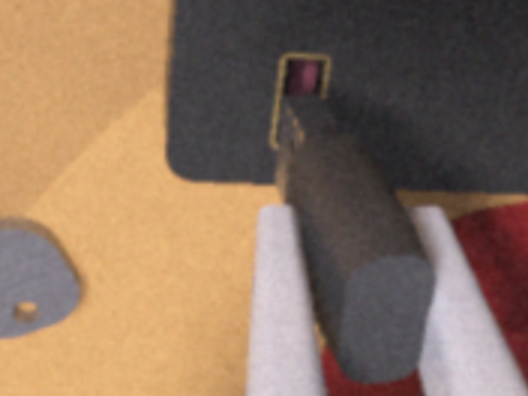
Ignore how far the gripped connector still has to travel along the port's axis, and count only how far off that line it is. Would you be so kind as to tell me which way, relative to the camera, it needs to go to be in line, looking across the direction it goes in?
Away from the camera

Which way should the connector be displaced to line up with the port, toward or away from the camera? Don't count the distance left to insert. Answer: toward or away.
away

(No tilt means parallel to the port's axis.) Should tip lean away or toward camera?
toward

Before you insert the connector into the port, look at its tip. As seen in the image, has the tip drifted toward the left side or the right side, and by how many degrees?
The left side, 9 degrees

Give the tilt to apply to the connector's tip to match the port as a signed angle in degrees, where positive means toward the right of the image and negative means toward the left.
+9°

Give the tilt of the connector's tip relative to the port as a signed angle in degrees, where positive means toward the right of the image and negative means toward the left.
-9°

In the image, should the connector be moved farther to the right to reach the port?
Yes

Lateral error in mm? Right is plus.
-1.0 mm

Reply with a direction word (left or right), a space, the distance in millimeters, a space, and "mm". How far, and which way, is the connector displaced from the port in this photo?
left 1.0 mm
